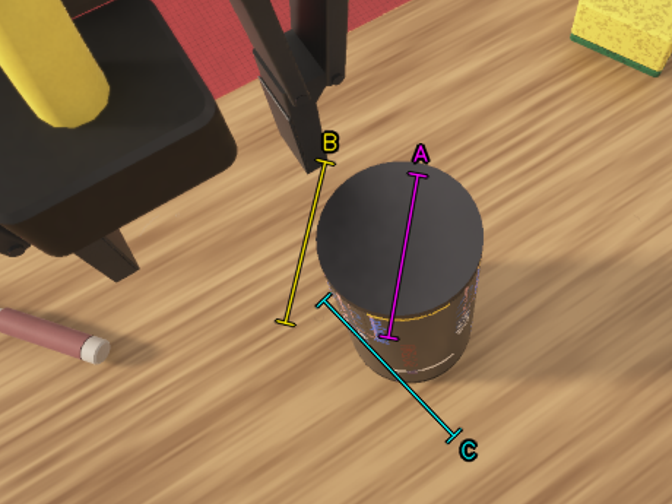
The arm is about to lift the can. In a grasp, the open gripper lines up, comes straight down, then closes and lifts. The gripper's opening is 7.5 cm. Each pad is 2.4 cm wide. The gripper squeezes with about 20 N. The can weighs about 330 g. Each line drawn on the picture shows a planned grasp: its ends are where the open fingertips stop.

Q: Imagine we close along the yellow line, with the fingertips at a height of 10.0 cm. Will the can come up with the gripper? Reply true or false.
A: false
